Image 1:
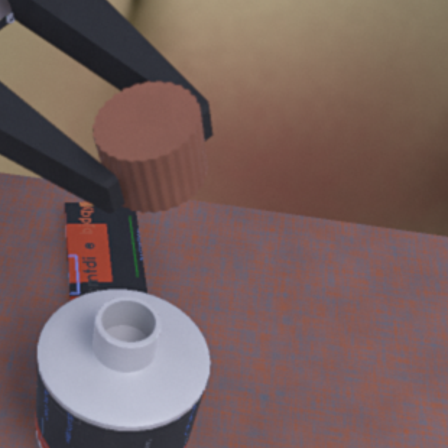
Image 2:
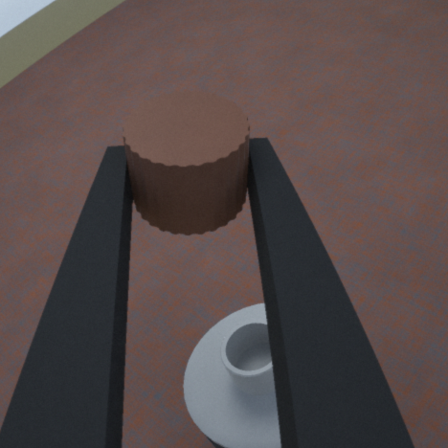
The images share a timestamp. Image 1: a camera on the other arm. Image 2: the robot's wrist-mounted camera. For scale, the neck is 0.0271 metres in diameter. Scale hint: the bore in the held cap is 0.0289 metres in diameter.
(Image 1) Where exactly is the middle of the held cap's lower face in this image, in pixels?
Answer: (156, 173)
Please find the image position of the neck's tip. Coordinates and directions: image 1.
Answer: (128, 321)
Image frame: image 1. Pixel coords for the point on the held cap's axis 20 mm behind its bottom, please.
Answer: (147, 130)
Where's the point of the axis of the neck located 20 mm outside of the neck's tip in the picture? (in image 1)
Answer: (134, 288)
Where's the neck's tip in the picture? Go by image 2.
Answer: (252, 346)
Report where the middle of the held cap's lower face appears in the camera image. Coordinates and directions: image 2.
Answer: (189, 192)
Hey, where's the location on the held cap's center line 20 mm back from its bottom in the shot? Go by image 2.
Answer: (186, 137)
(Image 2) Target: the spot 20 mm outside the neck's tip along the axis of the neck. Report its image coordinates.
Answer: (239, 319)
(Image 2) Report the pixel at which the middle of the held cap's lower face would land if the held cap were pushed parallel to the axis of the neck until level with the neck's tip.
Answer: (255, 338)
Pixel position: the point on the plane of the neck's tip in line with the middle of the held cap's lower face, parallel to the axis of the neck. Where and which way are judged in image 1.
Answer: (130, 327)
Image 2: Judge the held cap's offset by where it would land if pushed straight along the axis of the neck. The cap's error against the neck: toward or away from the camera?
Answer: Away
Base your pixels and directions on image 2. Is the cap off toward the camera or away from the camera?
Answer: away from the camera
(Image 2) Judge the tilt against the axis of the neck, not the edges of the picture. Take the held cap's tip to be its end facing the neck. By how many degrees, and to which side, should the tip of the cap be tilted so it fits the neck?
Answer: 15.3° to the right
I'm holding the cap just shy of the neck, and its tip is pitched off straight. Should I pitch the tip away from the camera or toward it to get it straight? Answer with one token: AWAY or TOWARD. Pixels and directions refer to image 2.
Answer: TOWARD
